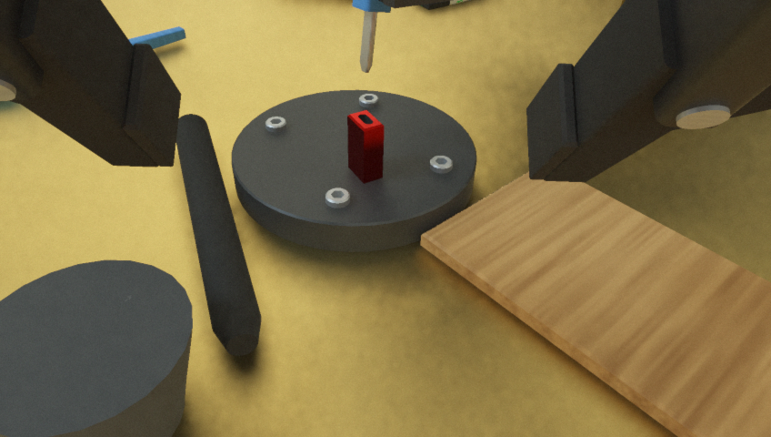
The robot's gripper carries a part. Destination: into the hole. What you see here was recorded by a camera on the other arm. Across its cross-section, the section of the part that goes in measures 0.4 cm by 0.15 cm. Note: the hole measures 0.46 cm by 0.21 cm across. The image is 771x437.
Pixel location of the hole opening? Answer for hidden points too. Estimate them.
(365, 119)
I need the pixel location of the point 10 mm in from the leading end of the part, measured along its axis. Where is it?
(369, 23)
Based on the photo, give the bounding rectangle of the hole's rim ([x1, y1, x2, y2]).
[358, 114, 373, 124]
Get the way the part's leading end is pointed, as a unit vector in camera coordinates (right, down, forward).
[-0.11, 0.89, 0.44]
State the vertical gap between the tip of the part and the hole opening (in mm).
7 mm
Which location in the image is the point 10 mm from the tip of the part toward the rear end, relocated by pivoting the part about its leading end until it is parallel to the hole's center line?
(365, 26)
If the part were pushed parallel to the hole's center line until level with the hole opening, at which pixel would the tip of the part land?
(364, 101)
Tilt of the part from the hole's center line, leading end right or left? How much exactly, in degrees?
left, 5°
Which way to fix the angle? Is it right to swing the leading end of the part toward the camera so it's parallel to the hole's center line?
no
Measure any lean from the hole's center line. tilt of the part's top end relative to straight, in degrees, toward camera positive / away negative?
-13°
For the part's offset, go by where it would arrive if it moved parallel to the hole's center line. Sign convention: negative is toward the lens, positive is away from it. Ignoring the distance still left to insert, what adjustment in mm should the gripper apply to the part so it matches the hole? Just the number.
-8
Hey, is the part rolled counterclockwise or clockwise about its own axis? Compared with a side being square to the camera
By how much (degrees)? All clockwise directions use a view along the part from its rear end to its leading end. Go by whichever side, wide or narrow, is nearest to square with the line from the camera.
counterclockwise, 29°
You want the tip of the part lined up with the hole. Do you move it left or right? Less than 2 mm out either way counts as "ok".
ok
